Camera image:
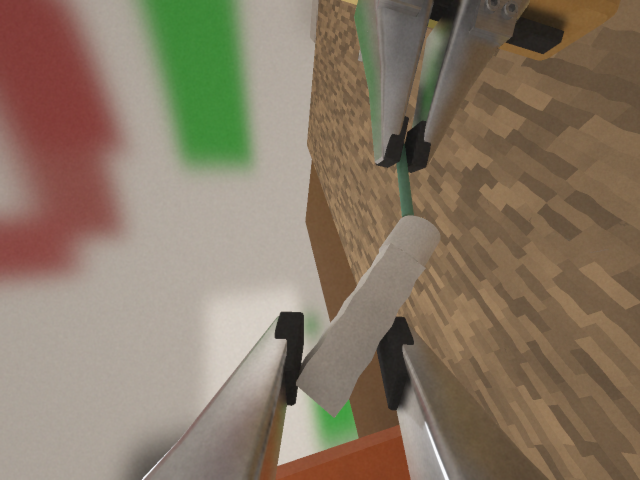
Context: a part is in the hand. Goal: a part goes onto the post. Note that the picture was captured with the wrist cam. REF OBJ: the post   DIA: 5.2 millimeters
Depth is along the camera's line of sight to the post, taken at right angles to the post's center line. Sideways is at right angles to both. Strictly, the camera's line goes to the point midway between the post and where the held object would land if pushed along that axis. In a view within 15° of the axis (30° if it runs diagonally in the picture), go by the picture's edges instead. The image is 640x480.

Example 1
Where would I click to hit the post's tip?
(407, 216)

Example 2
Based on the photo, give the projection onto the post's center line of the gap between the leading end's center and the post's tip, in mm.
11.4

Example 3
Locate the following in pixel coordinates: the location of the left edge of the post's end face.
(401, 217)

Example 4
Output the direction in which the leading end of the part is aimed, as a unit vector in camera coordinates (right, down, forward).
[0.60, -0.73, 0.34]

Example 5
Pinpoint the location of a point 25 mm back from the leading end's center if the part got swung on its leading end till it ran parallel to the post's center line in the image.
(427, 294)

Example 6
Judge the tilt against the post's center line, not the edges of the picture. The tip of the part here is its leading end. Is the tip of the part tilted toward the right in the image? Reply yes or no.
yes

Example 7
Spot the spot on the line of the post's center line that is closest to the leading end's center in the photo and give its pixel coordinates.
(410, 239)

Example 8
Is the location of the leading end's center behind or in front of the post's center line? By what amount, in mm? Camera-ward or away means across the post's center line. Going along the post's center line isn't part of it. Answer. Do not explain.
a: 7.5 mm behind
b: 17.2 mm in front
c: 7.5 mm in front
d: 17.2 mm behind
c

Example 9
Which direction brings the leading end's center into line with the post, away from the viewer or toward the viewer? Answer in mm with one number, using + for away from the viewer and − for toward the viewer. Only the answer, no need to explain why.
7.5

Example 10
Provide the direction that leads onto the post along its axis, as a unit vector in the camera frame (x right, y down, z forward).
[0.04, -0.91, 0.40]

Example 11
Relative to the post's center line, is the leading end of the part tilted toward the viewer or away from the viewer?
away

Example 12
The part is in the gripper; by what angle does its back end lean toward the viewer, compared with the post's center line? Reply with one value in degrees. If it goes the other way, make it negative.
15.7

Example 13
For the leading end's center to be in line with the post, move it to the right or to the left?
left

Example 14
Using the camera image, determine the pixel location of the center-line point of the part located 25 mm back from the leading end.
(386, 280)

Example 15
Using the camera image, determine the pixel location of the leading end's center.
(418, 230)
